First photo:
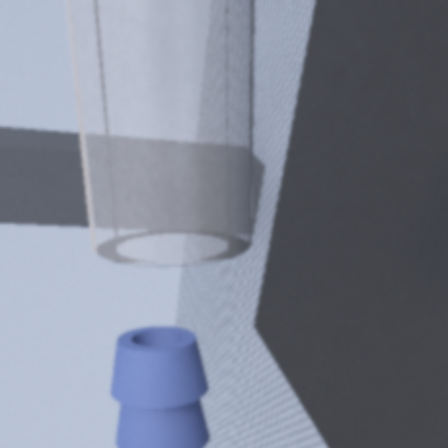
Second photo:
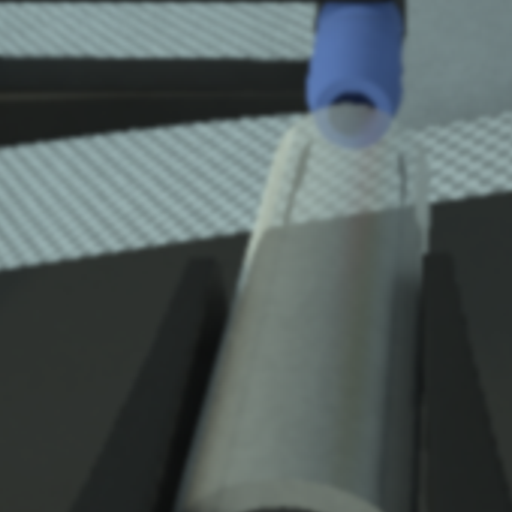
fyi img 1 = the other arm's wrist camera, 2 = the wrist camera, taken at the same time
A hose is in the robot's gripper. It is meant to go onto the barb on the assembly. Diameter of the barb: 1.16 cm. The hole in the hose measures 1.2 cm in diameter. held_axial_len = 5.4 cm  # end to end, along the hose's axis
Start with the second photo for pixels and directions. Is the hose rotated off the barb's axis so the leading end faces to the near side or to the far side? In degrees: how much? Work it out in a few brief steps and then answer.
If it were straight, the hose would be seen about 29° from end-on
It's seen about 30° from end-on
Its back end leans 30 - 29 = 1° to the far side, so its leading end points to the near side
Final answer: 1° to the near side
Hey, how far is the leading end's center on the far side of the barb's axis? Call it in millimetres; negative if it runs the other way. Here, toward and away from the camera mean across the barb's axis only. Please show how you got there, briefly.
The second photo: leading end at (351, 174), barb at (352, 114)
The first photo: leading end at (172, 246), barb at (156, 338)
Let g be the gap along the axis, d the offset away from the second photo's camera, and s the offset to the right in the second photo
s ≈ 0.5 mm
In the second photo it looks 6.4 mm out along the axis: 0.44 g + 0.9 d = 6.4
In the first photo it looks 9.5 mm out along the axis: 0.95 g - 0.07 d + 0.3 s = 9.5
Solving: g = 10.0 mm, d = 2.2 mm
Final answer: 2.2
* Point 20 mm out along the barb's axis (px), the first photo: (144, 143)
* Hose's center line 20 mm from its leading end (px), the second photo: (335, 279)
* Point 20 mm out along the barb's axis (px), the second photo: (345, 203)
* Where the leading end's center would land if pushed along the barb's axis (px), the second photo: (355, 132)
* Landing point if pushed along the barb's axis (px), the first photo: (177, 337)
